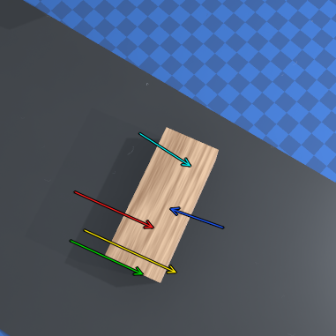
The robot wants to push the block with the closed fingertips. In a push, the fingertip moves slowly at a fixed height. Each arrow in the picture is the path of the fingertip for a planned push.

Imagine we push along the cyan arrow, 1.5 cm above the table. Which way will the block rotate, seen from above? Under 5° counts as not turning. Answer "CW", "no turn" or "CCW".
CW
